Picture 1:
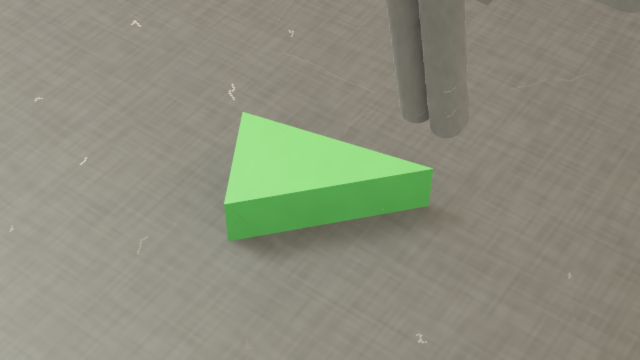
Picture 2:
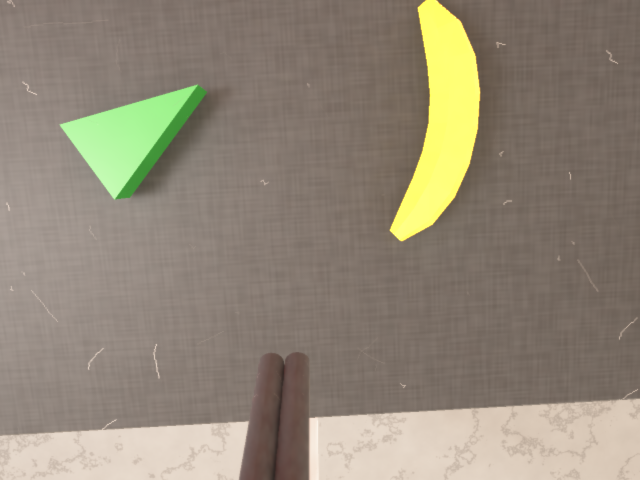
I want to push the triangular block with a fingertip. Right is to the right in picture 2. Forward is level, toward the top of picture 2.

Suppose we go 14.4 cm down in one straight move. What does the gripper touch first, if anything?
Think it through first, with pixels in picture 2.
Path of the gripper's tip: [284, 363] to [300, 265]
Height above the table: 16.6 cm to 2.2 cm
Nothing is in the way.
Answer: Nothing
